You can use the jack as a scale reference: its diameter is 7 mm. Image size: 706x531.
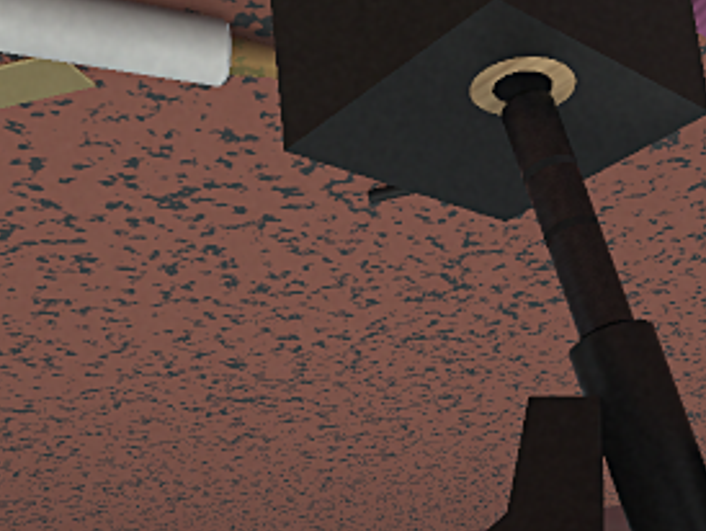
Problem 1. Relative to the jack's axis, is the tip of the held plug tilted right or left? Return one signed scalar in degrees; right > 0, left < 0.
-11
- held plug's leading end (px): (524, 100)
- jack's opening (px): (522, 87)
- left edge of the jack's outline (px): (492, 91)
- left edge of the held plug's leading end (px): (506, 106)
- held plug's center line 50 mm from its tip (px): (673, 512)
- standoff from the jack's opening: 1.6 mm
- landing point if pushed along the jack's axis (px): (522, 87)
